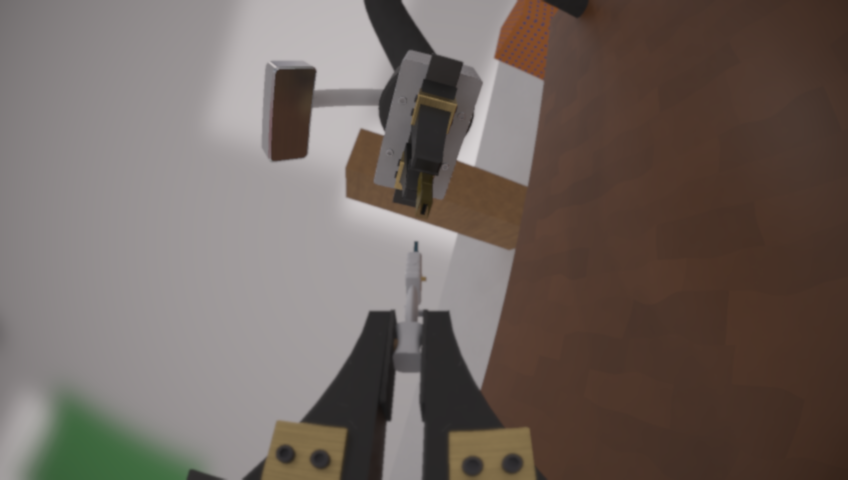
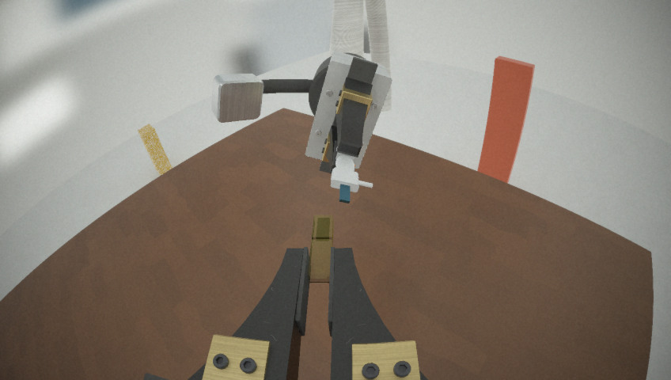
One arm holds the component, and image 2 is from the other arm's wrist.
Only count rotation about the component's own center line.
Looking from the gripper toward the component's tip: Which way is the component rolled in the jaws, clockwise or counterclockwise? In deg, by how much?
Clockwise, 2 degrees
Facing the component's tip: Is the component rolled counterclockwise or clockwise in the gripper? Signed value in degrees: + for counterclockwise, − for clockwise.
+2
